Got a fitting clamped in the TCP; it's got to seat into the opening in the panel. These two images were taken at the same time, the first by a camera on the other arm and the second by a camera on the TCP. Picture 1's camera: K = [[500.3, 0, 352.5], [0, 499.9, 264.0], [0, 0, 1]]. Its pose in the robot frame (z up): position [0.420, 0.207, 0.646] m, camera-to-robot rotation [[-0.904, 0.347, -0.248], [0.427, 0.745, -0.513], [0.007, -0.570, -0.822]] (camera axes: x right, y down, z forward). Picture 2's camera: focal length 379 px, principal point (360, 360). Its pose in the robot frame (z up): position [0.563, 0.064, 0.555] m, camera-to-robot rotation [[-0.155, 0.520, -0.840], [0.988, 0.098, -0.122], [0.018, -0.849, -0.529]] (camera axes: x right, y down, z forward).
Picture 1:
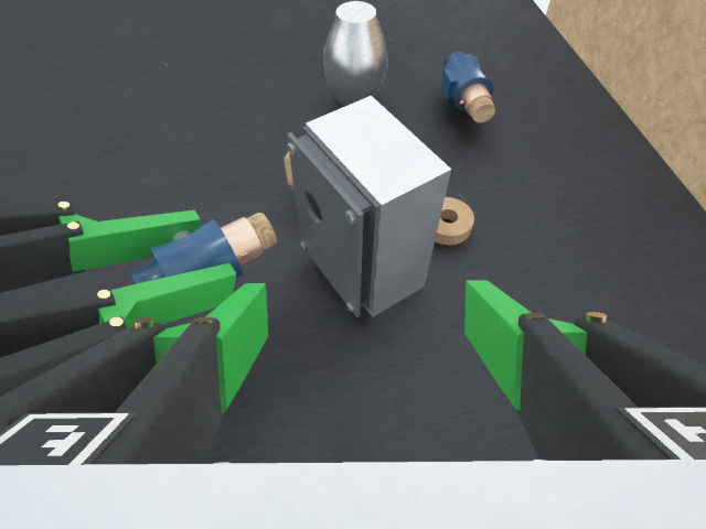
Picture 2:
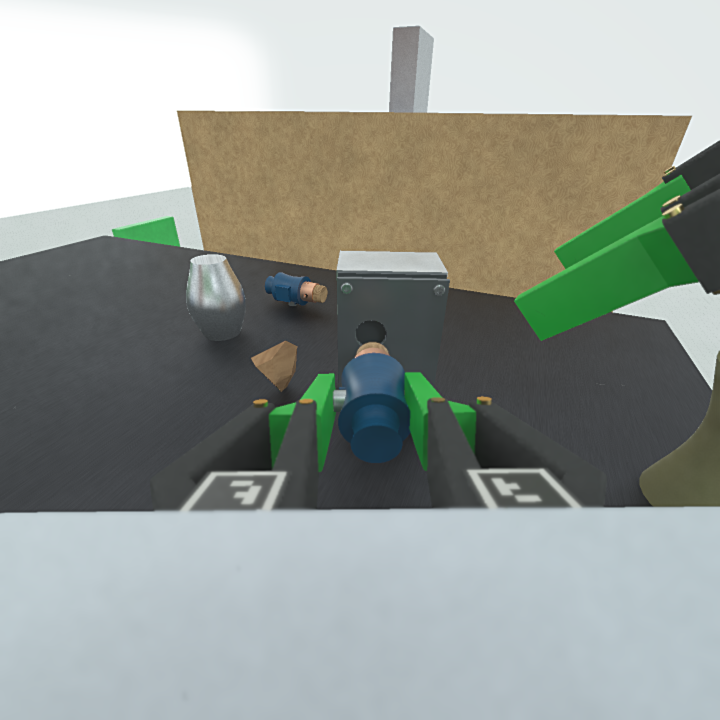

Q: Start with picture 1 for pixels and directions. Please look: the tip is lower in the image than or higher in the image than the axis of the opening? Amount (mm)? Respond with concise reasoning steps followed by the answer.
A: Tip at (268, 227), opening at (312, 207)
Gap along the axis ≈ 26.3 mm
Pushed straight in, it lands at (312, 206)
Its miss has a component of 0.8 px toward the top of the picture
Scale that way ≈ 1.92 px/mm
Offset = 0.8 / 1.92 = 0.4 mm
Answer: Higher, 0.4 mm
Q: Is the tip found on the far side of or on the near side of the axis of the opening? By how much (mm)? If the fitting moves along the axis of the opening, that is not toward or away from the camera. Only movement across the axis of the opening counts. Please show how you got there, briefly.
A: Picture 1: tip at (268, 227), opening at (312, 207)
Picture 2: tip at (372, 355), opening at (370, 334)
Let g be the gap along the axis, d the offset away from picture 1's camera, and s the offset downward in picture 1
s ≈ -0.4 mm
In picture 1 it looks 24.7 mm out along the axis: 0.95 g + 0.3 d = 24.7
In picture 2 it looks 0.4 mm across the axis (right is positive): -0.67 d + 0.74 s = 0.4
Solving: g = 26.3 mm, d = -1.0 mm
Answer: Near side, 1.0 mm
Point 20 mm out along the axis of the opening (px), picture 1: (279, 223)
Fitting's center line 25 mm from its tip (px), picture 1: (223, 249)
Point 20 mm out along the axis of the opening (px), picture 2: (371, 351)
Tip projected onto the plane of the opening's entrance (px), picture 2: (371, 333)
